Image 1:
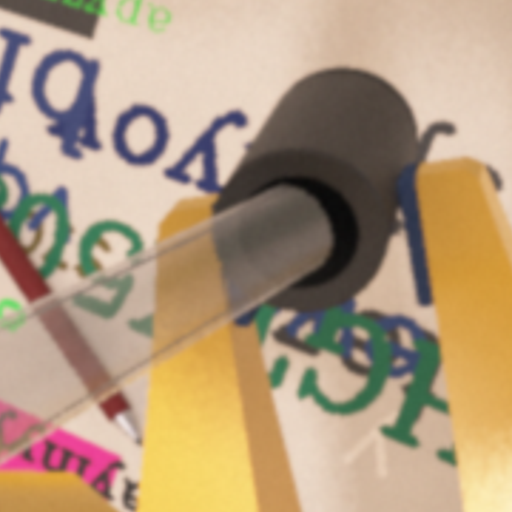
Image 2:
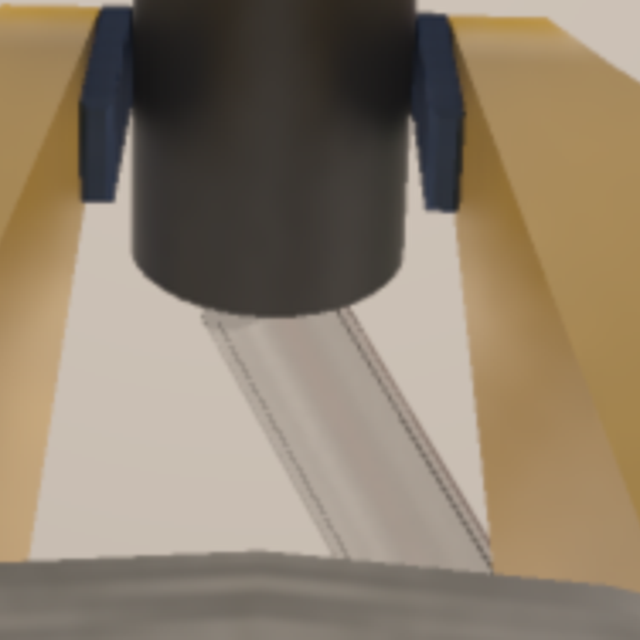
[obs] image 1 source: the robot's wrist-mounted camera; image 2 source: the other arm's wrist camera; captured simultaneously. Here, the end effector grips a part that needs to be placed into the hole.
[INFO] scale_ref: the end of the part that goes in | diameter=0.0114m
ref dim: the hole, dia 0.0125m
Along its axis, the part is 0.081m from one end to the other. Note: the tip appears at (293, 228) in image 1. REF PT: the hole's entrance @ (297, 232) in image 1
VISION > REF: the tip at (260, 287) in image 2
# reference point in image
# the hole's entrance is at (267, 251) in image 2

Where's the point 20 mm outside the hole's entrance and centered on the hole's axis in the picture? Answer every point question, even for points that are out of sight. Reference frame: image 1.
(266, 300)

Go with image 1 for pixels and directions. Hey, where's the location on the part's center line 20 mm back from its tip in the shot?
(164, 299)

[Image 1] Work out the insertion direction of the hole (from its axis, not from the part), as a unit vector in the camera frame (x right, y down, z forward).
[0.37, -0.35, 0.86]

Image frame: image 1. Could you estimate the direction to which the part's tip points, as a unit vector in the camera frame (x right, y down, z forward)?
[0.76, -0.36, 0.54]

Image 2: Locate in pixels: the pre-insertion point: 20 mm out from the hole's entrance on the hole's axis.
(259, 509)

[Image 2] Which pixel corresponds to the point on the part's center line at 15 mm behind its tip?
(358, 456)

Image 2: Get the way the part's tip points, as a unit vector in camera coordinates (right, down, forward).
[-0.46, -0.86, -0.23]

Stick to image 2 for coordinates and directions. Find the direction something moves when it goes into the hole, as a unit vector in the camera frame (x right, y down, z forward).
[0.03, -0.96, -0.26]

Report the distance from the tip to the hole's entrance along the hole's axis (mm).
3.6

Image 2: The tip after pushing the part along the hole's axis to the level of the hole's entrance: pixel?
(261, 239)

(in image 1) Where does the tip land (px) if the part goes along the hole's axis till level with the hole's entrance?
(298, 217)

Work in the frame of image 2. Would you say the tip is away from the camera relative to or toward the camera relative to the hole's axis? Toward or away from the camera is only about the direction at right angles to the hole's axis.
away

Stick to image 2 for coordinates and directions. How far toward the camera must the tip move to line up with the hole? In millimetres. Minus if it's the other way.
+1.6

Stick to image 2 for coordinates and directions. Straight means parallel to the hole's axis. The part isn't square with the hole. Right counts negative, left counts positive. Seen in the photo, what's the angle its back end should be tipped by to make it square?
29°

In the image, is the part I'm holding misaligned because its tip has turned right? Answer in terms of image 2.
No
